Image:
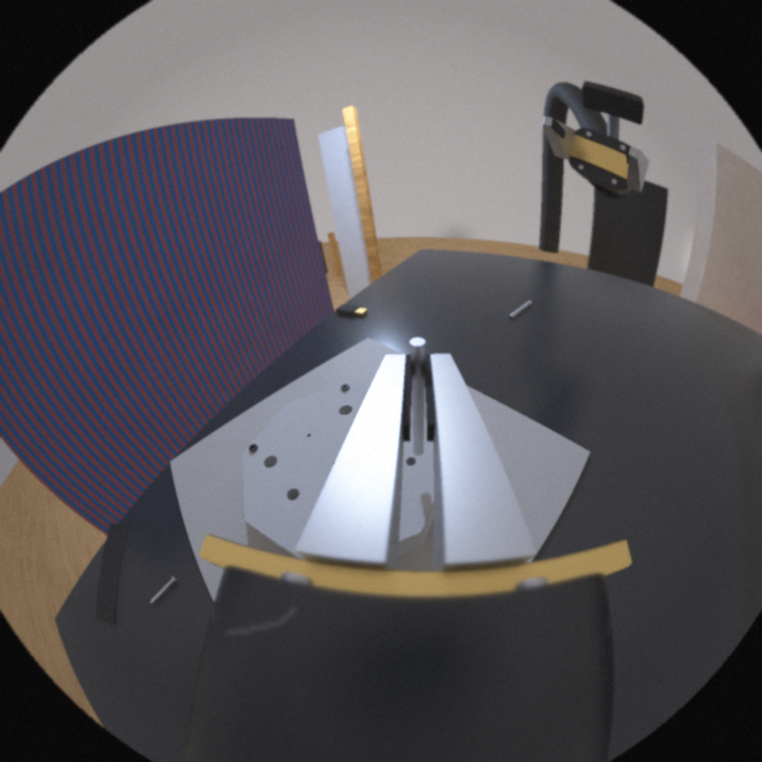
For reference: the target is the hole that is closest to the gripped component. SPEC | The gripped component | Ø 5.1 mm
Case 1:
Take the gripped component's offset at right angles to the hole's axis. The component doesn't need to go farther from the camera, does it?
Yes, it does.

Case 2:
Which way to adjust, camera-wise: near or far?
Far.

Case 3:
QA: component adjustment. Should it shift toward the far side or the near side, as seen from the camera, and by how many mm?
Far side, 3 mm

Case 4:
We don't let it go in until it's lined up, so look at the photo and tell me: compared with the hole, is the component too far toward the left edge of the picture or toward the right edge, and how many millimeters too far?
Toward the right edge, 4 mm

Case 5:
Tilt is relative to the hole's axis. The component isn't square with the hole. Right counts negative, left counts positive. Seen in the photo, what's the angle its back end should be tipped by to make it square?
2°
